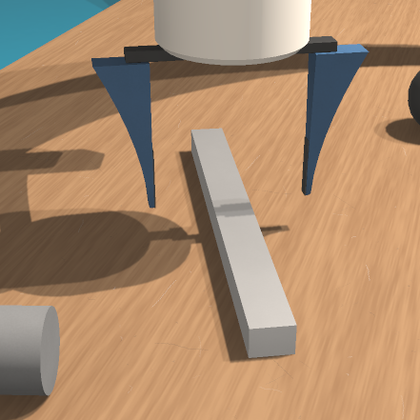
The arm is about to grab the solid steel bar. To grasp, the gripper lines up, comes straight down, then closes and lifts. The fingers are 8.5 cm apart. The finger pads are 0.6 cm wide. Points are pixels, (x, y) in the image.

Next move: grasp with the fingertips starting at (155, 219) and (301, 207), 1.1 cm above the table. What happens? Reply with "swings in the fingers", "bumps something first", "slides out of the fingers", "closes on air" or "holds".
holds
